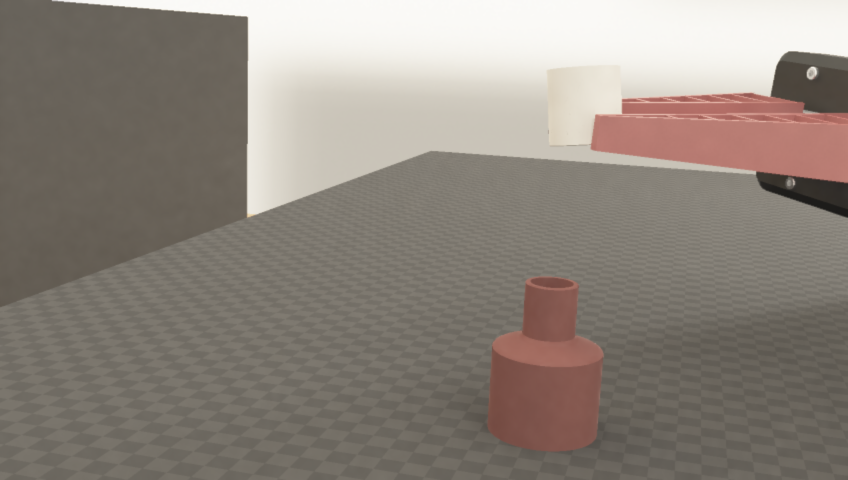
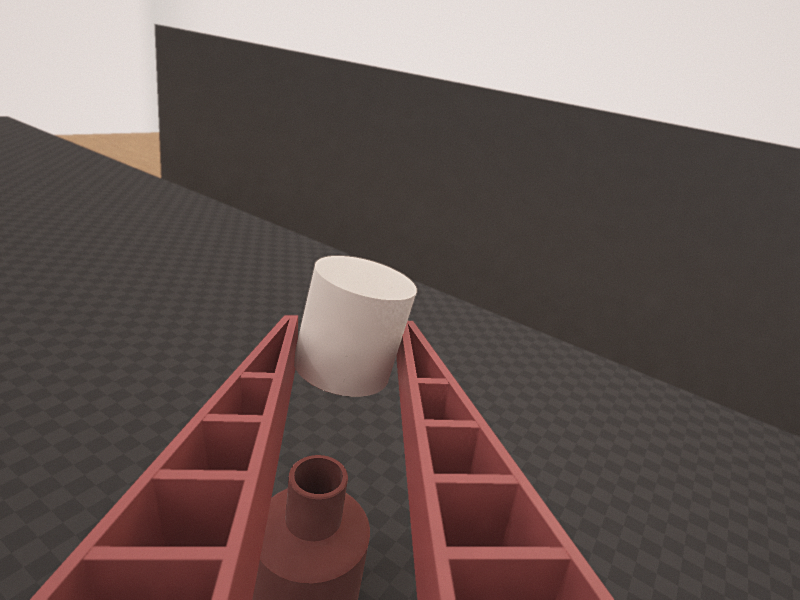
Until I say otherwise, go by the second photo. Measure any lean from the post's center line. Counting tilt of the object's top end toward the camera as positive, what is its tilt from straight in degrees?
-3°
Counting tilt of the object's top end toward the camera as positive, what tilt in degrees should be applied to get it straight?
3°
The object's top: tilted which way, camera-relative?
Away from the camera.
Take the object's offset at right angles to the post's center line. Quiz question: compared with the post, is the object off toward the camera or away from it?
Toward it
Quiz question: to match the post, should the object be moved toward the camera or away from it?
Away from it
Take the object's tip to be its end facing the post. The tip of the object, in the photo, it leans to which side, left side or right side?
left
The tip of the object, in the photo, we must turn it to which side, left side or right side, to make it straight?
right
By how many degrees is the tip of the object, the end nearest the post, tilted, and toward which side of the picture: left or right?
7° to the left
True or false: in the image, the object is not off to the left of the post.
True
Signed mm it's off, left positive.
-2.5 mm
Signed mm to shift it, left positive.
2.5 mm
